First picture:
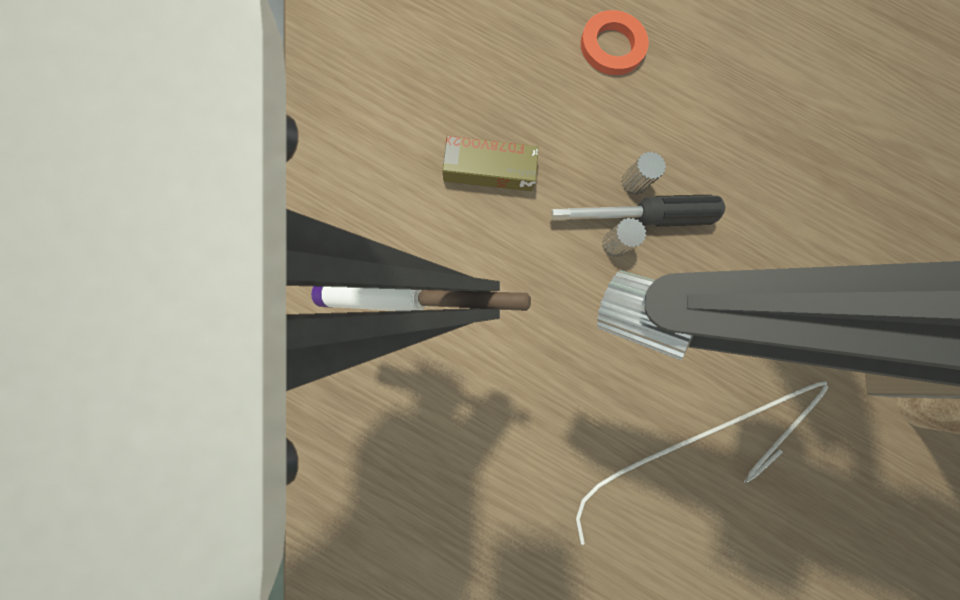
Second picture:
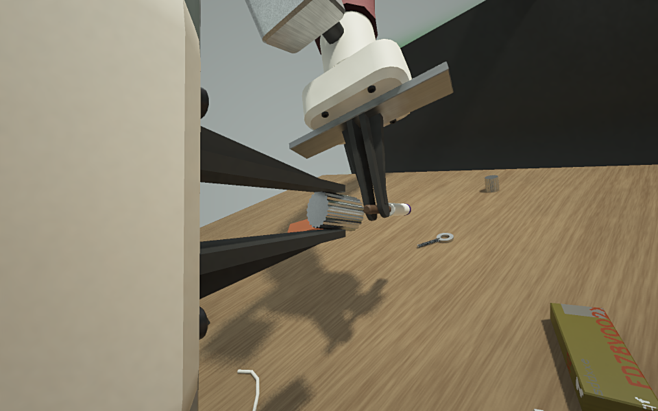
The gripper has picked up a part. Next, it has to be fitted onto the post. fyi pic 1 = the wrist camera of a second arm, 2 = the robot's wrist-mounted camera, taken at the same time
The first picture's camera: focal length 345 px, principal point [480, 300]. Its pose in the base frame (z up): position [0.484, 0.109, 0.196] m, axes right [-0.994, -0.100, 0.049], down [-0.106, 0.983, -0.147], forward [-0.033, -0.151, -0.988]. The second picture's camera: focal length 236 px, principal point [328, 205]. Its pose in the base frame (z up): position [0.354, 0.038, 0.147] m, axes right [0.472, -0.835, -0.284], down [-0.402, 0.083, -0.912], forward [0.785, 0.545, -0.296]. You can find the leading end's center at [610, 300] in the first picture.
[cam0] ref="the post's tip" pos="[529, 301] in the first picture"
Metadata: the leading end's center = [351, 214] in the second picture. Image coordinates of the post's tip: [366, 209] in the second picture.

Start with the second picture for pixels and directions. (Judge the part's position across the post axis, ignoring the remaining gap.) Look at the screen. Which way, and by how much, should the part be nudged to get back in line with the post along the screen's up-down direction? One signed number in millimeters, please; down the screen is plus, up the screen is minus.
-2.4 mm
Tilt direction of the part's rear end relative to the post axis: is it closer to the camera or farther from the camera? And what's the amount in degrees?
19.6° farther
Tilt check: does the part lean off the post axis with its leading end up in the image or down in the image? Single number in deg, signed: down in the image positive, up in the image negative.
7.5
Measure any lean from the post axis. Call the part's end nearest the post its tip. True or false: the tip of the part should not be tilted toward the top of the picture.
False
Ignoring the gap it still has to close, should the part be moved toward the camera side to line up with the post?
No
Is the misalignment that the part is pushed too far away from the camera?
No
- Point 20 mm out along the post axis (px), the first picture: [604, 304]
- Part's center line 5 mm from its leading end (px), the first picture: [629, 306]
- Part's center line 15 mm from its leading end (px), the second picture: [326, 210]
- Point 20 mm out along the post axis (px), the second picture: [349, 209]
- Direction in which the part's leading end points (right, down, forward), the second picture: [0.79, 0.14, 0.60]
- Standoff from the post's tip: 21.3 mm
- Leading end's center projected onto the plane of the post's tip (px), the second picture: [369, 213]
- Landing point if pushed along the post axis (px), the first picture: [532, 297]
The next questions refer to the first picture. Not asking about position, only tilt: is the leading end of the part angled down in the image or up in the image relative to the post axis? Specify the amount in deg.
17.2° up
